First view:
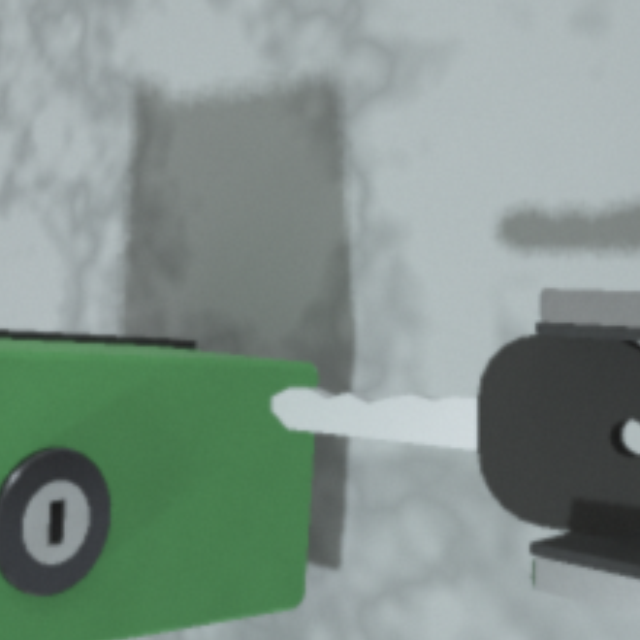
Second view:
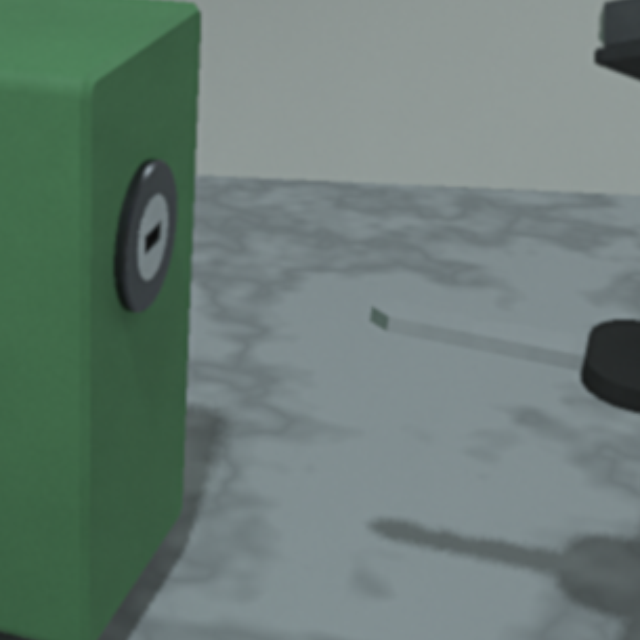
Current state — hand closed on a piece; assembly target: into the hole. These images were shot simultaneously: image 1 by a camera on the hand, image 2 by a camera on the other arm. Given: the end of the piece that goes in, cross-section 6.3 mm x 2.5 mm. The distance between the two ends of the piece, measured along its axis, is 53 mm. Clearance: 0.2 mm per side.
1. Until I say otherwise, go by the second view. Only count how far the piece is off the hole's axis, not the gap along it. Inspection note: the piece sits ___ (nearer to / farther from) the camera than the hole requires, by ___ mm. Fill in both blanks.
Farther from, 25 mm
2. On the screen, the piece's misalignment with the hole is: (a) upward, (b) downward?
(b) downward
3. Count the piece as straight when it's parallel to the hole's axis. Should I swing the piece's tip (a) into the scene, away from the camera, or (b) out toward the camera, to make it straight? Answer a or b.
a
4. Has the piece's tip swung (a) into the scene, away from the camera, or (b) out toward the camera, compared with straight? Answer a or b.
b
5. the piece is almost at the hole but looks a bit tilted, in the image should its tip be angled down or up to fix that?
its tip should be angled down.
